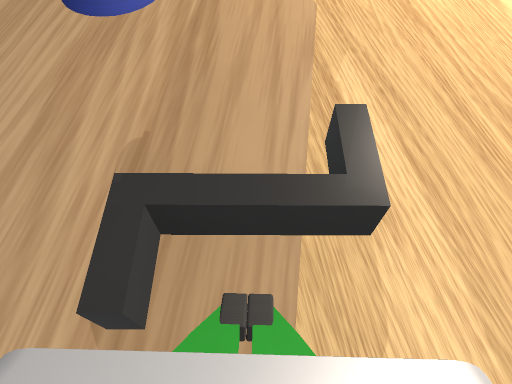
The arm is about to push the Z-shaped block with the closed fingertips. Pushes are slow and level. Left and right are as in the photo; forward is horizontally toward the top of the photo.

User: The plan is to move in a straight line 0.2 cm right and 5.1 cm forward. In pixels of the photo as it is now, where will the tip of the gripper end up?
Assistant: (252, 193)

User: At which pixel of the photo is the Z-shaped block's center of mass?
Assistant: (249, 205)

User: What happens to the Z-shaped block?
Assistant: It slides along with almost no turn.
